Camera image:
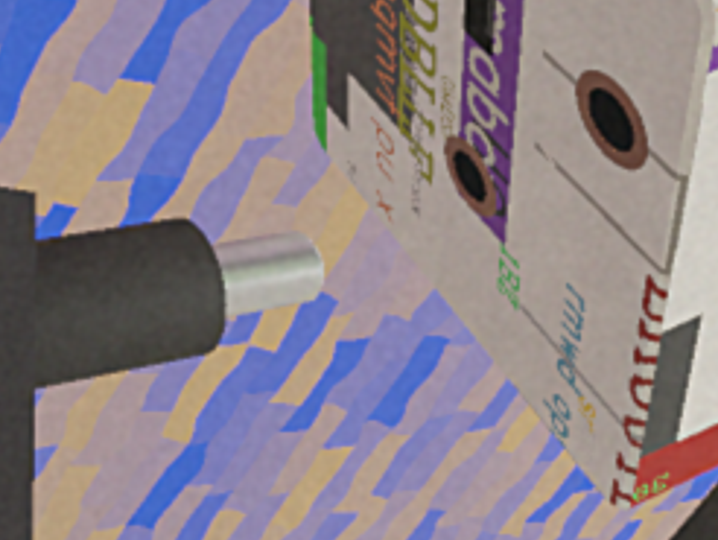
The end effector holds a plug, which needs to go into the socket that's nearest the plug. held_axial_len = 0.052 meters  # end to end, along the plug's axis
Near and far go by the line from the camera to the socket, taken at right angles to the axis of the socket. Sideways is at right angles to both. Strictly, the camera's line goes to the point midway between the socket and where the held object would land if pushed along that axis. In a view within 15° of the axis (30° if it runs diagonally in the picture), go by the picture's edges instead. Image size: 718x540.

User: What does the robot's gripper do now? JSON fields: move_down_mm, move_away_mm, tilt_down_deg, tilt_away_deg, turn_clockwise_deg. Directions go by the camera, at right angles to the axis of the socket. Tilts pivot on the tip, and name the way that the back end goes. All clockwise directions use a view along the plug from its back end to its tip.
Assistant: {"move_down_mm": -1.4, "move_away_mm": 2.1, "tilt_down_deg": 10, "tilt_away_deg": 17, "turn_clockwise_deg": 0}
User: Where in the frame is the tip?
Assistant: [309, 264]
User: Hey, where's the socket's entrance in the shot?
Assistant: [611, 119]
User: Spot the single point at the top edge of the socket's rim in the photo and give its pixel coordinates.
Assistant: [594, 87]
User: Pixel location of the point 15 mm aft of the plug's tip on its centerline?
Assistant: [143, 293]
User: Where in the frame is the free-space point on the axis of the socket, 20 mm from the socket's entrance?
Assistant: [405, 204]
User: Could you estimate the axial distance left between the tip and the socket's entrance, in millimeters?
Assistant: 30
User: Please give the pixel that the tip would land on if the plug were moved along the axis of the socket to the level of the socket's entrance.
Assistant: [631, 130]
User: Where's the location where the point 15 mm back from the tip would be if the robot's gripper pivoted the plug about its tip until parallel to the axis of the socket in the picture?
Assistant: [137, 335]
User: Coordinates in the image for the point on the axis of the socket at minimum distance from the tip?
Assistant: [294, 250]
